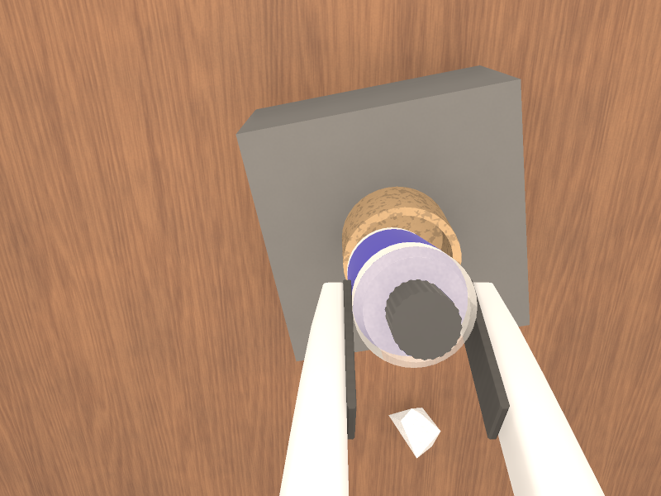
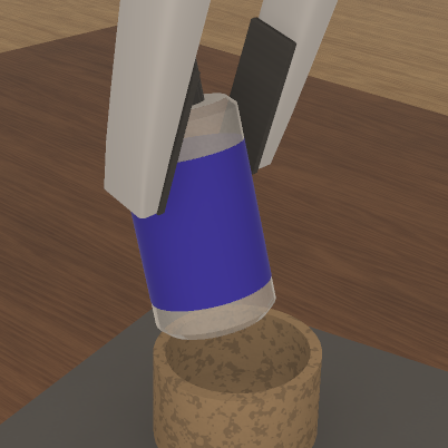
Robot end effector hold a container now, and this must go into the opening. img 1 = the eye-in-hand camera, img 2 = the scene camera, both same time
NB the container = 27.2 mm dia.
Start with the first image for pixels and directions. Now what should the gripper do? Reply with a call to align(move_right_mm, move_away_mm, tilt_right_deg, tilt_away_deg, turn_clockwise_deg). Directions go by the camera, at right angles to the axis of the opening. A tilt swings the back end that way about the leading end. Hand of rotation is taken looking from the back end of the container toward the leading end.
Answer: align(4.1, 3.4, -4, 16, 0)
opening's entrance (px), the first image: (402, 263)
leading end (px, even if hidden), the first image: (390, 270)
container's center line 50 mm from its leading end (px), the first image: (417, 311)
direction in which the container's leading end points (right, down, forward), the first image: [0.00, -0.13, 0.99]
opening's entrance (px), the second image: (238, 349)
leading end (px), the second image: (217, 317)
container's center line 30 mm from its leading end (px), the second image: (191, 189)
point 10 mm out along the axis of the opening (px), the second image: (239, 311)
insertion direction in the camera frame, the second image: [-0.06, 0.94, 0.35]
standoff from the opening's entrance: 9.8 mm
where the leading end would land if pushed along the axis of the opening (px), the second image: (217, 354)
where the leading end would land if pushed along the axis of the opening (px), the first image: (387, 257)
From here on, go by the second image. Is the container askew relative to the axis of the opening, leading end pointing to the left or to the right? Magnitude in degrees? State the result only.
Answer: right, 12.6°
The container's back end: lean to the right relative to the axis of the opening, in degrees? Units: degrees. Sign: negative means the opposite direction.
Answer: -12.6
